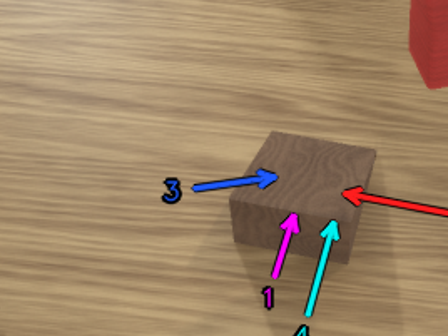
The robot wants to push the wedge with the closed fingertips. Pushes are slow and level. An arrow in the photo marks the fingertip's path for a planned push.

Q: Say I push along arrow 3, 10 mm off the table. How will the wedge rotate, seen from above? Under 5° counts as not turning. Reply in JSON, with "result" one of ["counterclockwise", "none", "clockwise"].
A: {"result": "clockwise"}
